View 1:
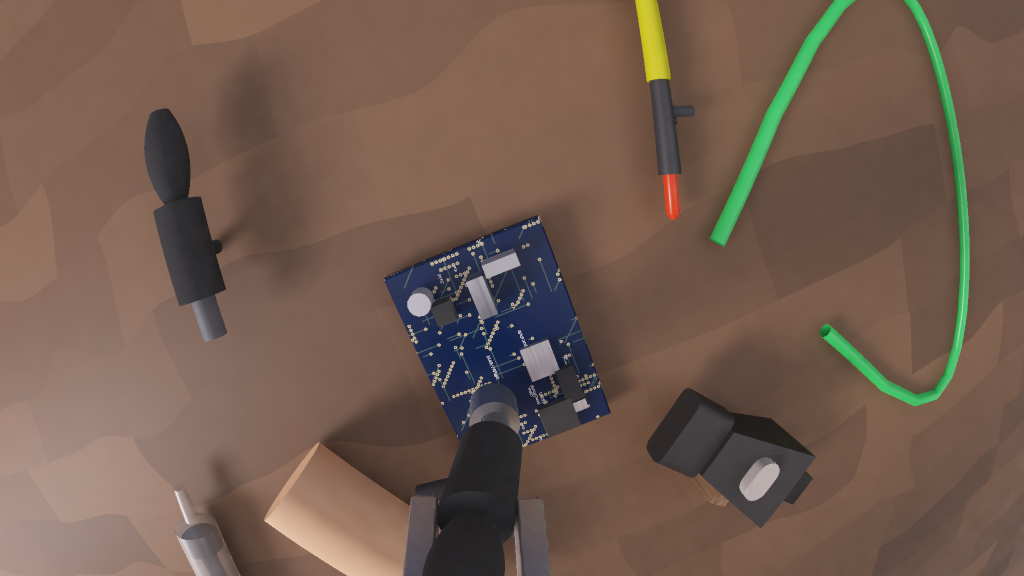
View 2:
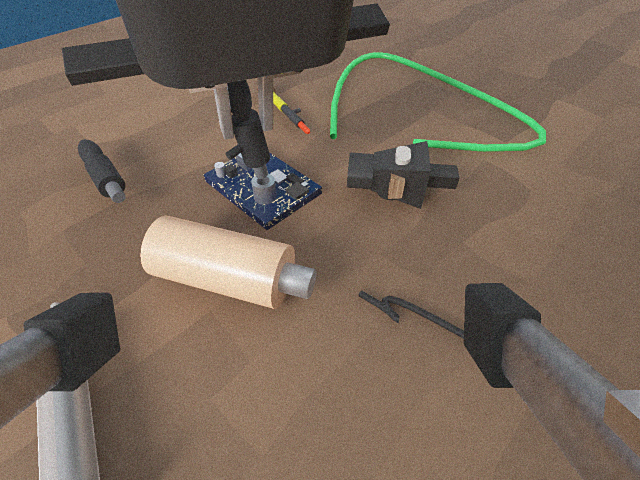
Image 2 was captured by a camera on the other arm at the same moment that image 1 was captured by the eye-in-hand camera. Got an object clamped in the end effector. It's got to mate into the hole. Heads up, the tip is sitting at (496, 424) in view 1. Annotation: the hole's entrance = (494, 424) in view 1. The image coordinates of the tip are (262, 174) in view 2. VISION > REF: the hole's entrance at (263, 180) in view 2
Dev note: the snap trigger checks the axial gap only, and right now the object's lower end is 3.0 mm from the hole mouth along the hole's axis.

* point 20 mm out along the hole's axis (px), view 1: (497, 465)
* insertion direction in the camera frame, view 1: [-0.07, -0.20, 0.98]
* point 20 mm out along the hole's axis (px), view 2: (259, 152)
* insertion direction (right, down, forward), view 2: [0.00, 0.67, 0.75]
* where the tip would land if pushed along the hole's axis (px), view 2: (262, 178)
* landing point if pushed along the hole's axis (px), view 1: (495, 419)

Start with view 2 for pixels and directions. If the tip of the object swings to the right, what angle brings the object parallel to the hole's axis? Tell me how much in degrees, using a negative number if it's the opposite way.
-7

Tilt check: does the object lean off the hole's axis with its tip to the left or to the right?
right

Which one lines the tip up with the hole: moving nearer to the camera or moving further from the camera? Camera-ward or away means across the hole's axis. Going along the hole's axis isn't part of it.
nearer

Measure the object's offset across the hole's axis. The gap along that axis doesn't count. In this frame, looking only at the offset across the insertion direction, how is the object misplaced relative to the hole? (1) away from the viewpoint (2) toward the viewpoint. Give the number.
1

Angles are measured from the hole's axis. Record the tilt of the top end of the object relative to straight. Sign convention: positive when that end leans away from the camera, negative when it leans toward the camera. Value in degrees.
-3°

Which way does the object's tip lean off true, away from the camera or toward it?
Away

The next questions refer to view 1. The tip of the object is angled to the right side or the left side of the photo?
It is angled to the right side.
